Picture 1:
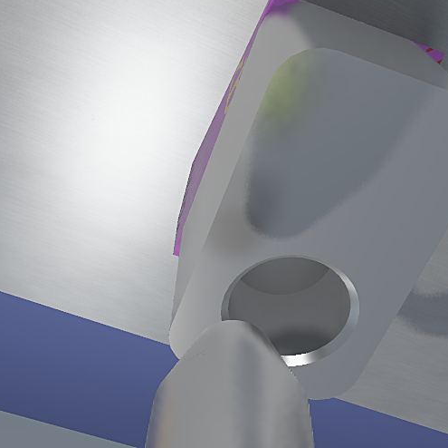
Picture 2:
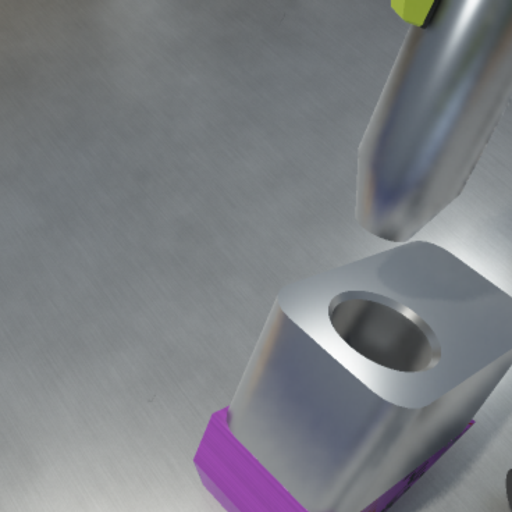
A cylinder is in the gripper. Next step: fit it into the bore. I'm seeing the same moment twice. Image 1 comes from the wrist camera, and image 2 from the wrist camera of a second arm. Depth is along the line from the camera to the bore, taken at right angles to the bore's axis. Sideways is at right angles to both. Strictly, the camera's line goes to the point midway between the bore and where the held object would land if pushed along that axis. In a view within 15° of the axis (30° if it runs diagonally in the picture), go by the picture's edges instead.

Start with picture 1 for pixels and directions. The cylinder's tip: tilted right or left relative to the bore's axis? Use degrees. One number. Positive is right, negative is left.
1
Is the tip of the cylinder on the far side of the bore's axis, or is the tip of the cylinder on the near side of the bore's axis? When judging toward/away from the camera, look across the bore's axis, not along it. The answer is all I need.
Near side
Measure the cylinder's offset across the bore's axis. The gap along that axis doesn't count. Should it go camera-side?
No.
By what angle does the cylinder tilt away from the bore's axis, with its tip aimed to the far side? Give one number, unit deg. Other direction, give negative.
2
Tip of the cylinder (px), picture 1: (232, 351)
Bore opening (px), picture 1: (290, 313)
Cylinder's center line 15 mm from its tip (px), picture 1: (231, 399)
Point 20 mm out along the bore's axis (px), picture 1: (297, 365)
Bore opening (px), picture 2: (385, 329)
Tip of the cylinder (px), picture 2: (382, 225)
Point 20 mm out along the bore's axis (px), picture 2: (414, 278)
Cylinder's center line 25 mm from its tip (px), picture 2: (419, 149)
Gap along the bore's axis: 25.6 mm
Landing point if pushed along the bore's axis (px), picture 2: (349, 292)
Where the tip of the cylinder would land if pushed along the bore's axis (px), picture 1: (232, 284)
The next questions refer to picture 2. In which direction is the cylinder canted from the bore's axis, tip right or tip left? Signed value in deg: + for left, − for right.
-1
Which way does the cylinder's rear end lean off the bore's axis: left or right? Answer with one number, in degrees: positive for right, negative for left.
-1
